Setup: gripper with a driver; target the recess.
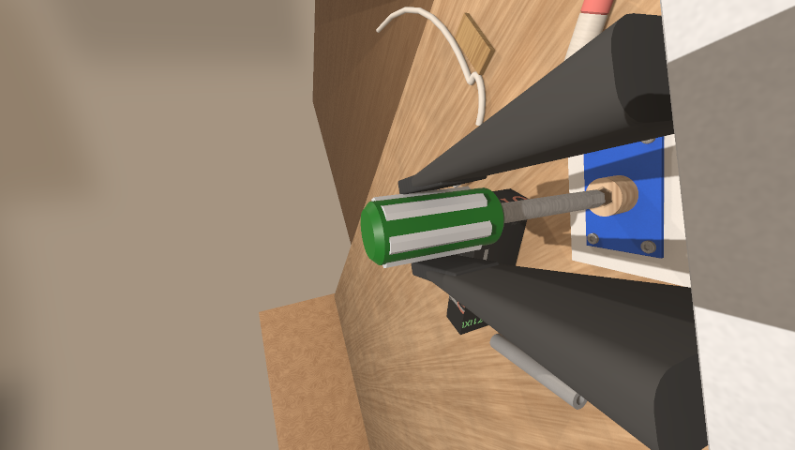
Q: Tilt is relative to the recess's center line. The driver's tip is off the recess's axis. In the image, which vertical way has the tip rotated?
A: Down
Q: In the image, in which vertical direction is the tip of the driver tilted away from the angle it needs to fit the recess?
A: Down
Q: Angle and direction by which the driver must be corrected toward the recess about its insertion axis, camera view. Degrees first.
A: 6° clockwise
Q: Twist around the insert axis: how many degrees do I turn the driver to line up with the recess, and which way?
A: 6°, clockwise
